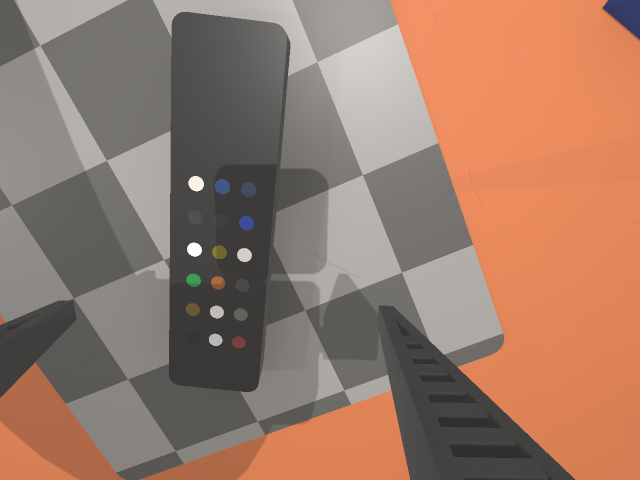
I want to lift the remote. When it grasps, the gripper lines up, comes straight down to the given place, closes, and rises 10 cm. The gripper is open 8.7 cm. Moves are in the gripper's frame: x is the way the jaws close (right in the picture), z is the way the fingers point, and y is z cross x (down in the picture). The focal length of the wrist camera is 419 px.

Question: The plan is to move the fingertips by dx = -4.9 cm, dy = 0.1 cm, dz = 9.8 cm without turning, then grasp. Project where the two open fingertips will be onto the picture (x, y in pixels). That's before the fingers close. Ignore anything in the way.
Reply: (87, 222) and (257, 224)

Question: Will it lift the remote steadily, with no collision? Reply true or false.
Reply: false
